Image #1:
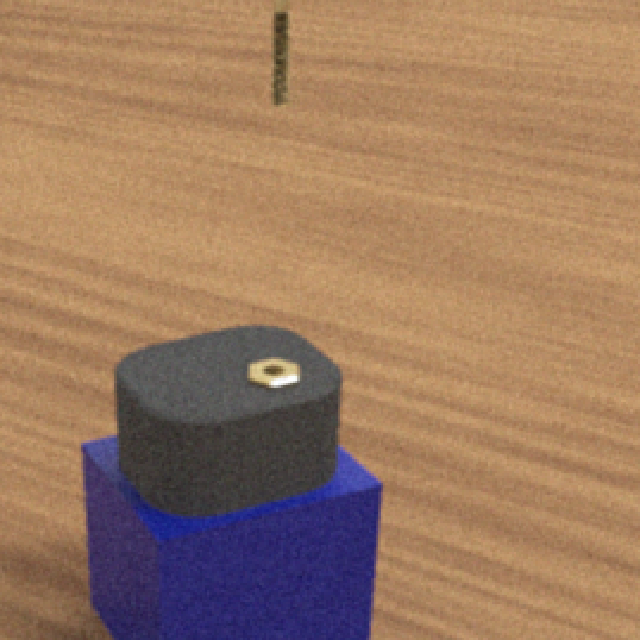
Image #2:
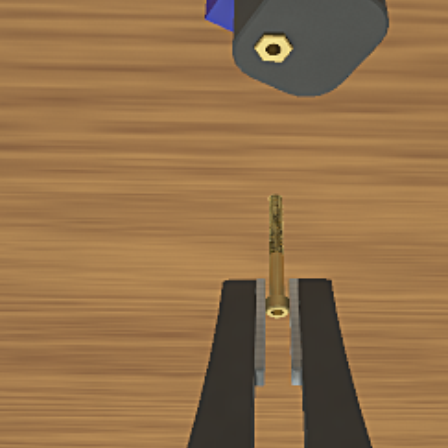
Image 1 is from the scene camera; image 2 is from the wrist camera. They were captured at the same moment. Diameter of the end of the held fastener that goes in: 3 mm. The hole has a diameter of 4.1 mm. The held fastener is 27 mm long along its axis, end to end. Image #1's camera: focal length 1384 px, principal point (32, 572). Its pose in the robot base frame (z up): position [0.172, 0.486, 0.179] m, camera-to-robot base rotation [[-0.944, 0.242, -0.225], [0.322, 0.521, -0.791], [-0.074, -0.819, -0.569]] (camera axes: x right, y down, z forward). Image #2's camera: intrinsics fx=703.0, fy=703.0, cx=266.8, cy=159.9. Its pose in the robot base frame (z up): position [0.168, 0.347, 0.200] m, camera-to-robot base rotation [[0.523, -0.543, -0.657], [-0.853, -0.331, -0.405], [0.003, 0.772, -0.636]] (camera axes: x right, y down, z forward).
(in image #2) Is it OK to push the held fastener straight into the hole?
Yes. It's lined up and straight, so slide it straight in.
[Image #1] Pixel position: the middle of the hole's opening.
(273, 370)
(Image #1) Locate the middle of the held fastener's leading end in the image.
(279, 104)
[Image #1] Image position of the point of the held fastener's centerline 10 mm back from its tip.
(281, 40)
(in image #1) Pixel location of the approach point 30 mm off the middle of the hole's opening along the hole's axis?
(278, 210)
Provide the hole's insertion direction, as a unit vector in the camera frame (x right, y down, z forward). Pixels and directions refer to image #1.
[0.07, 0.82, 0.57]
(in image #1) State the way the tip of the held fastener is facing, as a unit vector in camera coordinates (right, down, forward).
[0.08, 0.82, 0.57]
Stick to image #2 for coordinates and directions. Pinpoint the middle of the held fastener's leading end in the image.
(275, 197)
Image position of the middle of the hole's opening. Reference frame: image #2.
(273, 49)
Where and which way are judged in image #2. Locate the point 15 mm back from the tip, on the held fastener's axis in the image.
(276, 257)
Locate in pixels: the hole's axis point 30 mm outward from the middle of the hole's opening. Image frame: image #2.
(274, 136)
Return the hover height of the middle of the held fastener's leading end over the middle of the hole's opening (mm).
48 mm
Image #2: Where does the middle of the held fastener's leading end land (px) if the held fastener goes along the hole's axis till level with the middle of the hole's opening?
(273, 48)
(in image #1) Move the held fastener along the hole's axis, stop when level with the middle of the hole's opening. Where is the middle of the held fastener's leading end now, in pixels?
(272, 371)
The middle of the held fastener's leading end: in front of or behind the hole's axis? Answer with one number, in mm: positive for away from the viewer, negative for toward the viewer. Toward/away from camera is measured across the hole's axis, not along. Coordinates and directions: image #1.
0
